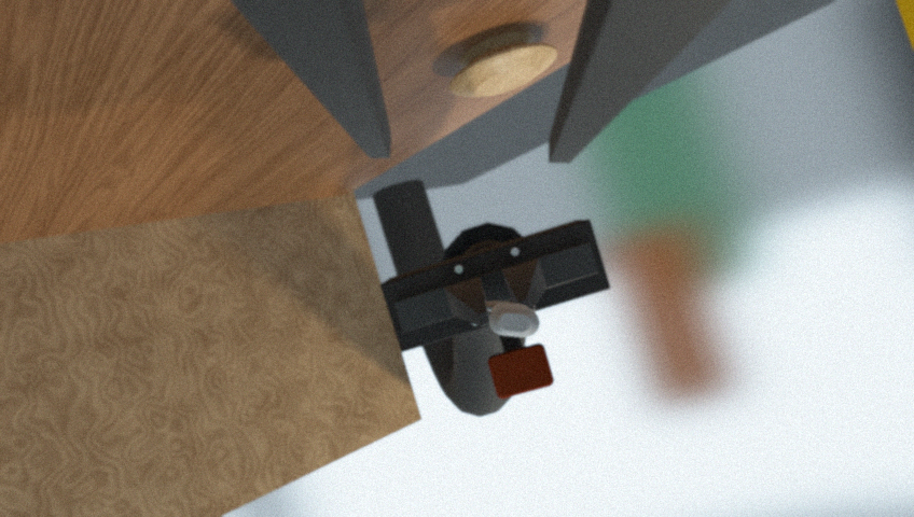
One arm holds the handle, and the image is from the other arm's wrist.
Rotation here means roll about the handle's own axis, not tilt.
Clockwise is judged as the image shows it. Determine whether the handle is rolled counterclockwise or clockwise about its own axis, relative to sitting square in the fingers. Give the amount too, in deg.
23 degrees clockwise
